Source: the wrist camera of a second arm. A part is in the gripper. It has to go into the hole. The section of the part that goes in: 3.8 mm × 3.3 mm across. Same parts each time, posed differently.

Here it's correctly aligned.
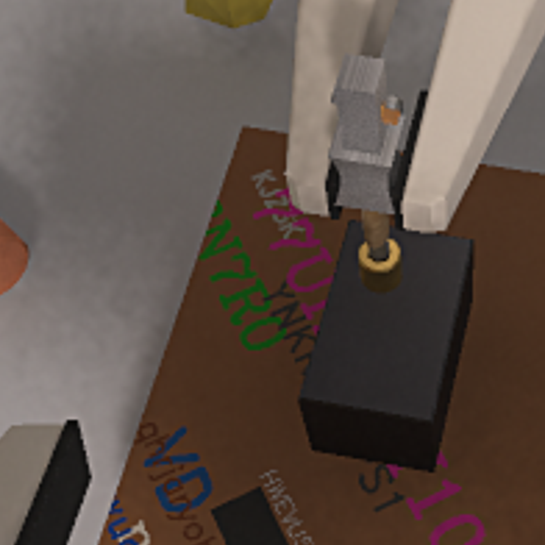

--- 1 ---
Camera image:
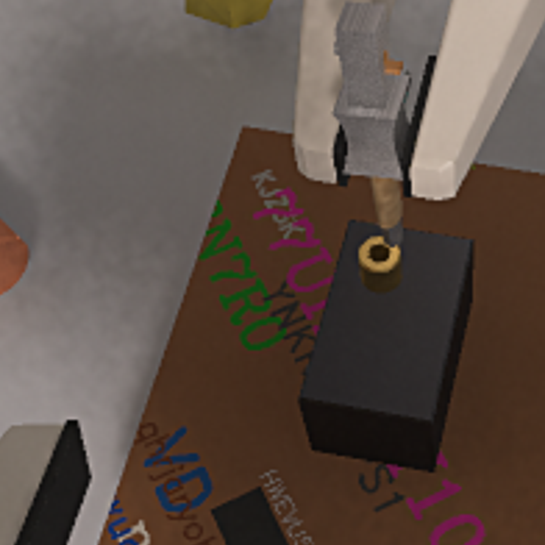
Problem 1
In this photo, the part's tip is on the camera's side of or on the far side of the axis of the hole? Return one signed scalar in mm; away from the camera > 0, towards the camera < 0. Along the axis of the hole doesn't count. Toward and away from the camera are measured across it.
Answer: 0
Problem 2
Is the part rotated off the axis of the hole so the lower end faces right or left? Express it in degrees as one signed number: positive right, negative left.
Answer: 2
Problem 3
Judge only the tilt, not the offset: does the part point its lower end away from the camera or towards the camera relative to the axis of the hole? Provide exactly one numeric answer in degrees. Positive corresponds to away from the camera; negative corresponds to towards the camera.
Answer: -9
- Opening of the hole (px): (379, 253)
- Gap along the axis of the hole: 4 mm

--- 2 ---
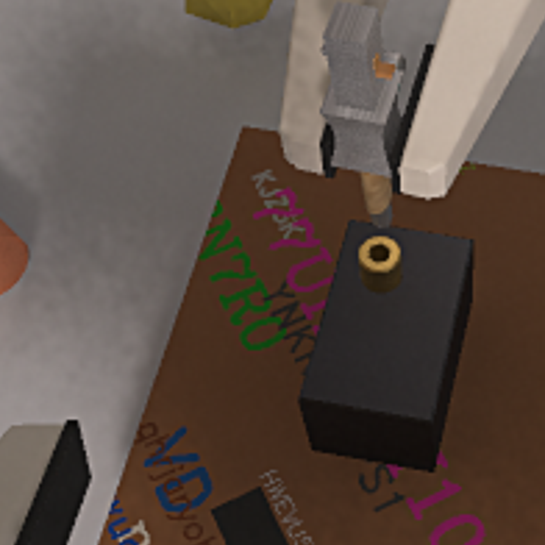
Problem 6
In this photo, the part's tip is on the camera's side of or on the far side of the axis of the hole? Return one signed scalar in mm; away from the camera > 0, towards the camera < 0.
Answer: 0
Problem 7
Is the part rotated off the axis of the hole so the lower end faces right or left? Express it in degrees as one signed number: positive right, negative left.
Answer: 2
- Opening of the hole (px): (379, 253)
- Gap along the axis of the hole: 11 mm

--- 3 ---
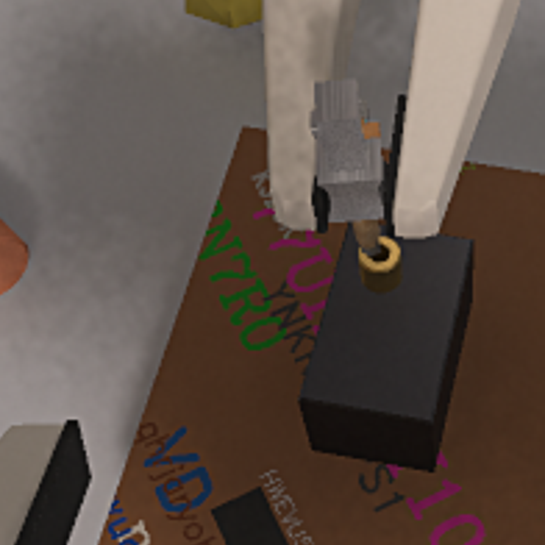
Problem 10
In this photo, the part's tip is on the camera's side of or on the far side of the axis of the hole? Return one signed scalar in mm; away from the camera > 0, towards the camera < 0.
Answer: 0
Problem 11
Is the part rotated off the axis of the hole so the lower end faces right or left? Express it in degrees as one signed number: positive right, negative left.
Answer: 3
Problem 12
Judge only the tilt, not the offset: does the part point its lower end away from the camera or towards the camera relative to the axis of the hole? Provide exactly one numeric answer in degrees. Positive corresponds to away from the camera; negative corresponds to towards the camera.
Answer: 7
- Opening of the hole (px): (379, 253)
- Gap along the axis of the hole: 2 mm

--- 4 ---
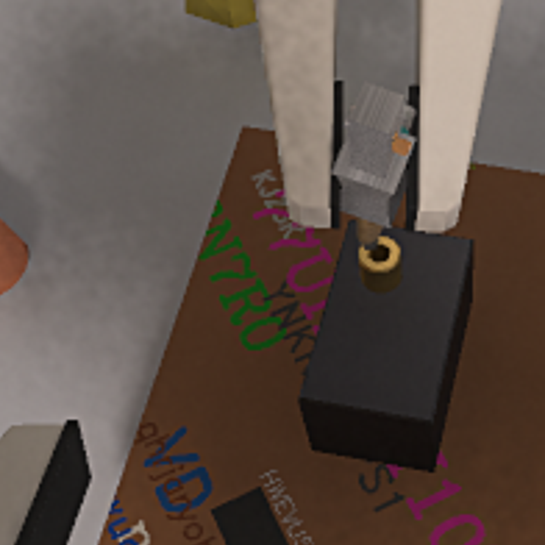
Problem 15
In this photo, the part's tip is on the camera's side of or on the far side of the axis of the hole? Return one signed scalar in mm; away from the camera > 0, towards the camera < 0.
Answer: 1
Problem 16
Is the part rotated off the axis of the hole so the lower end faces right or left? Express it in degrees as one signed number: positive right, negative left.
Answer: -4
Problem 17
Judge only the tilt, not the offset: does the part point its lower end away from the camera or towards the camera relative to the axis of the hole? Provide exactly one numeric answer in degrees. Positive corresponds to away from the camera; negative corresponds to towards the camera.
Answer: 11
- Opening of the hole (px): (379, 253)
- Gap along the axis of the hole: 2 mm

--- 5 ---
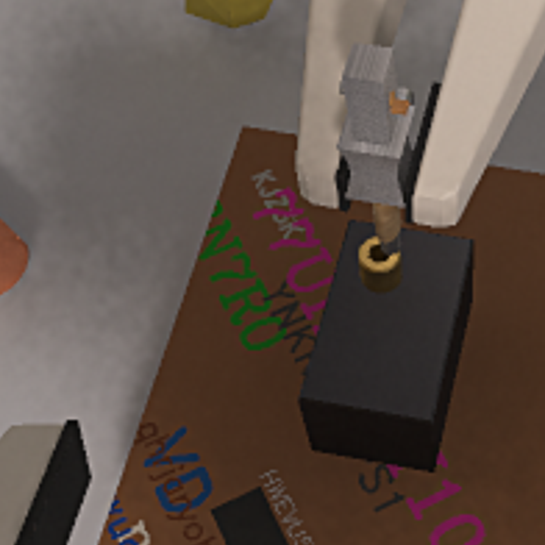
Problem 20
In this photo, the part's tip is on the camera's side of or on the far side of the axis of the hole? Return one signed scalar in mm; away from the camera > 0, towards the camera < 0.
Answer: -1
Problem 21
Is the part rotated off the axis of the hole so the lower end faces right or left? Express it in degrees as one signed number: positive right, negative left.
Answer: 1
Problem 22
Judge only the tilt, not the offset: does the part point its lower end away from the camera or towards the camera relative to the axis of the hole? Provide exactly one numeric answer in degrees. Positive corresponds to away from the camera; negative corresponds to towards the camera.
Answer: -1
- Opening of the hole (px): (379, 253)
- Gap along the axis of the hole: 3 mm

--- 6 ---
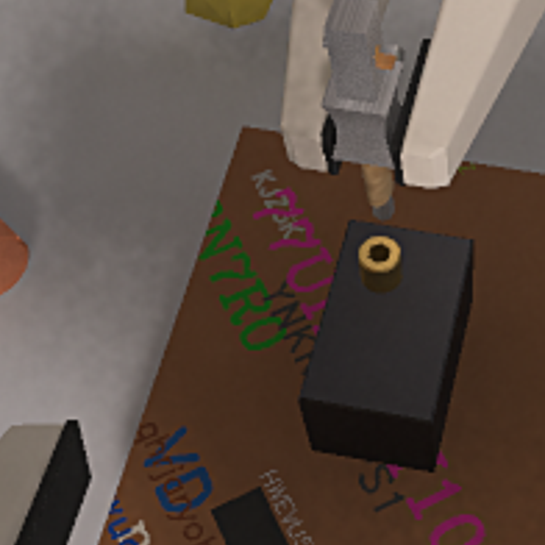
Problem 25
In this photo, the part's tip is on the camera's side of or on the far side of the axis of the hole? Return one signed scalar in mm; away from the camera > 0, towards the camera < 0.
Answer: 1
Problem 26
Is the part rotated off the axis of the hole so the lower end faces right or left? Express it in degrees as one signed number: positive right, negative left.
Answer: 2
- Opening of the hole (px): (379, 253)
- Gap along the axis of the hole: 11 mm
